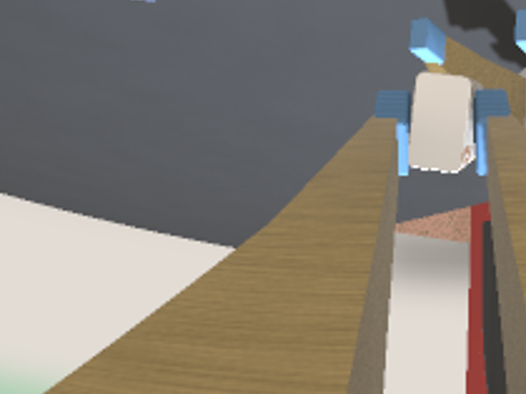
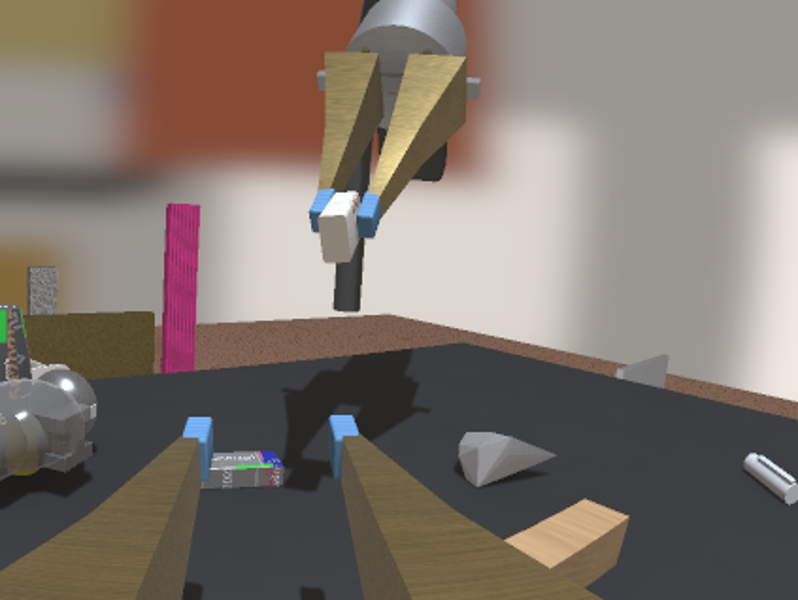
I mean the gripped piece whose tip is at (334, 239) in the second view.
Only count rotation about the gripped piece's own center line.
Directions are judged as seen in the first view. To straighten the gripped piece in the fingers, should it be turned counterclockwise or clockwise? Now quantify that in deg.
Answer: counterclockwise, 7°
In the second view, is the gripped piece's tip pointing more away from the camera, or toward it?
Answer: toward
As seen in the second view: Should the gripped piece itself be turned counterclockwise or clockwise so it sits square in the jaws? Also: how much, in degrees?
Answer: clockwise, 7°
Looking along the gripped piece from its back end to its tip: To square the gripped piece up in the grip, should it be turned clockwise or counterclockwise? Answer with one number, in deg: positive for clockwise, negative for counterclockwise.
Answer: -7
